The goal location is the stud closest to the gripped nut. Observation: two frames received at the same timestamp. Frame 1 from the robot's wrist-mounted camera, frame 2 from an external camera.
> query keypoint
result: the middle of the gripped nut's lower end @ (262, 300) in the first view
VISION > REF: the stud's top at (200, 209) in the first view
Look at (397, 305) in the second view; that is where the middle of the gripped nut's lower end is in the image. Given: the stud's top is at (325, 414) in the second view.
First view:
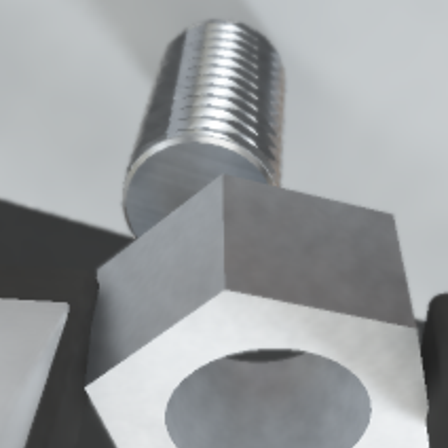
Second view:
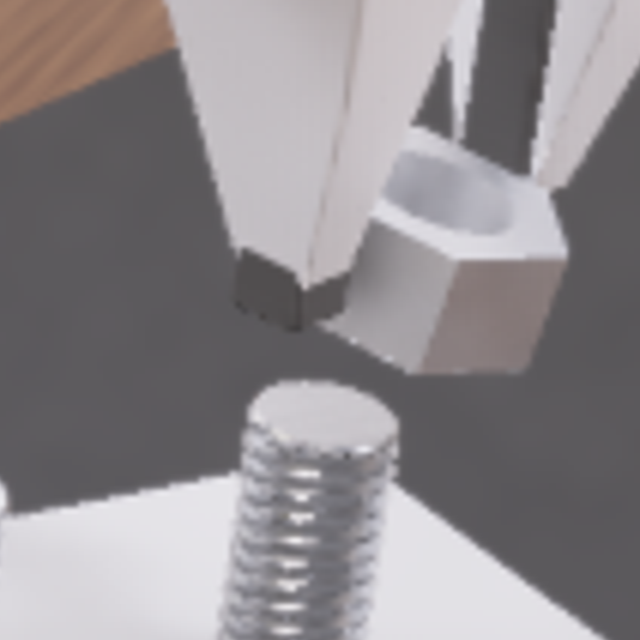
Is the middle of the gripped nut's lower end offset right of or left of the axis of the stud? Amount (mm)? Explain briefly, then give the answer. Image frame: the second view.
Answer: Leading end at (397, 305), stud at (325, 414)
Gap along the axis ≈ 11.5 mm
Pushed straight on, it lands at (381, 406)
Its miss has a component of 53.6 px right
Scale that way ≈ 9.76 px/mm
Offset = 53.6 / 9.76 = 5.5 mm
Answer: 5.5 mm right
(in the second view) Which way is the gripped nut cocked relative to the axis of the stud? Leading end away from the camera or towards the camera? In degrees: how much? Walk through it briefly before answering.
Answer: Leading end at (397, 305)
10 mm back along its center line: (427, 222)
If it were straight, that would be at (411, 217)
The difference has a component of 0.6 px towards the camera
At about 3.89 px/mm, that's 0.6 / 3.89 = 0.2 mm
Its rear end leans asin(0.2 / 10) = 1° that way, so its leading end points away from the camera
Answer: 1° away
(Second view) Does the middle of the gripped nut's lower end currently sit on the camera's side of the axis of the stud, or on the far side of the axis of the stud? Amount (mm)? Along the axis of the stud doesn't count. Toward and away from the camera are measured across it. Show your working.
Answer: The second view: leading end at (397, 305), stud at (325, 414)
The first view: leading end at (262, 300), stud at (200, 209)
Let g be the gap along the axis, d the offset away from the second view's camera, and s the offset to the right in the second view
s ≈ 5.5 mm
In the second view it looks 12.1 mm out along the axis: 0.9 g + 0.44 d = 12.1
In the first view it looks 7.0 mm out along the axis: 0.51 g - 0.57 d + 0.64 s = 7.0
Solving: g = 11.4 mm, d = 4.1 mm
Answer: 4.1 mm to the far side
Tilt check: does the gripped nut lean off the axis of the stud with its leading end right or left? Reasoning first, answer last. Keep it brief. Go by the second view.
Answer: Leading end at (397, 305)
10 mm back along its center line: (427, 222)
If it were straight, that would be at (411, 217)
The difference has a component of 17.2 px right
At about 9.87 px/mm, that's 17.2 / 9.87 = 1.7 mm
Its rear end leans asin(1.7 / 10) = 10° that way, so its leading end points left
Answer: left
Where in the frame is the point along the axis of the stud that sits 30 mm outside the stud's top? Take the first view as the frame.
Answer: (165, 415)
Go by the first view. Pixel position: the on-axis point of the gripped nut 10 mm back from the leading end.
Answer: (267, 384)
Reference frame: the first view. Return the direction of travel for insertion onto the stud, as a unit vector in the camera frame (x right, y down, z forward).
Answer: [0.00, -0.61, 0.80]
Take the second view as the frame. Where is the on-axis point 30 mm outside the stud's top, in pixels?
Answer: (367, 147)
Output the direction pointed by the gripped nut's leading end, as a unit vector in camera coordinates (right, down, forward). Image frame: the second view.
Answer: [-0.27, 0.91, 0.32]
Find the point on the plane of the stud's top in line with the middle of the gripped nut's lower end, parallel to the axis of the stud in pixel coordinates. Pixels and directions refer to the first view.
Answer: (266, 233)
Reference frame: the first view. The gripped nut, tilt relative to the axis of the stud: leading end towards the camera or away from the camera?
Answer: towards
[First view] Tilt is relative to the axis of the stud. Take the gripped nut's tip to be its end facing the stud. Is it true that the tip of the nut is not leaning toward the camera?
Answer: No
